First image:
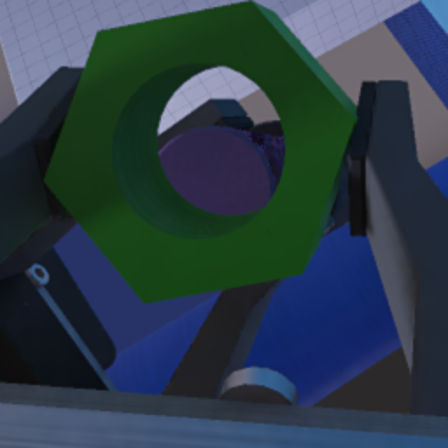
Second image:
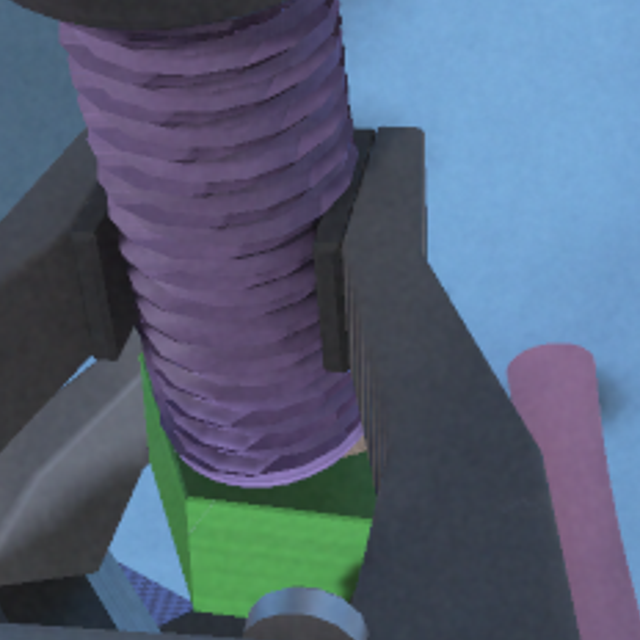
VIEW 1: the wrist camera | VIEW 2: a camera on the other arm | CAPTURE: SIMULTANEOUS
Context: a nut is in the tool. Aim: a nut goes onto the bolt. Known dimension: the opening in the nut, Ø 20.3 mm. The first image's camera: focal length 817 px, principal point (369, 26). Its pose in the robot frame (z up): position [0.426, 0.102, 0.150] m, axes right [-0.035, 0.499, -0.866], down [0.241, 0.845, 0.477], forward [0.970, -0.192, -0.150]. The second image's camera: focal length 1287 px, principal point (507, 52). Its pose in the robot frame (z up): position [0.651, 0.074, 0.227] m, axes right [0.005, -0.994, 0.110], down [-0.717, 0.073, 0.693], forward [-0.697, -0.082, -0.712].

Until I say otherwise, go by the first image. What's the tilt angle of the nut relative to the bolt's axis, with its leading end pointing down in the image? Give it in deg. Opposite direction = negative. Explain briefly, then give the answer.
Leading end at (230, 140)
10 mm back along its center line: (212, 145)
If it were straight, that would be at (210, 137)
The difference has a component of 8.7 px down in the image
At about 8.12 px/mm, that's 8.7 / 8.12 = 1.1 mm
Its tail end leans asin(1.1 / 10) = 6° that way, so its leading end points up in the image
=> -6
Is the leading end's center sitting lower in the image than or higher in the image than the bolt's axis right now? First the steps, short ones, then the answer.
Leading end at (230, 140), bolt at (207, 193)
Gap along the axis ≈ 6.5 mm
Pushed straight on, it lands at (242, 141)
Its miss has a component of 51.4 px up in the image
Scale that way ≈ 7.05 px/mm
Offset = 51.4 / 7.05 = 7.3 mm
=> Higher
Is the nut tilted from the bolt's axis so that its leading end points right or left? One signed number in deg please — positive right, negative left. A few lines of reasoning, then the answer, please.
Leading end at (230, 140)
10 mm back along its center line: (212, 145)
If it were straight, that would be at (210, 137)
The difference has a component of 2.3 px right
At about 7.91 px/mm, that's 2.3 / 7.91 = 0.3 mm
Its tail end leans asin(0.3 / 10) = 2° that way, so its leading end points left
=> -2
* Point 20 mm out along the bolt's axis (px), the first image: (160, 197)
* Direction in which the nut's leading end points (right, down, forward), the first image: [0.05, 0.07, 1.00]
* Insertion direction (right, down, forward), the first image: [0.08, 0.17, 0.98]
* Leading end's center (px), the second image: (323, 374)
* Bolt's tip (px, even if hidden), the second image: (273, 399)
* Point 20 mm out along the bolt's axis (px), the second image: (297, 528)
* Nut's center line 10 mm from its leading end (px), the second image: (322, 440)
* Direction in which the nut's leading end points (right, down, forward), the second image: [0.09, -0.82, -0.56]
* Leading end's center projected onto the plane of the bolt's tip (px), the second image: (317, 330)
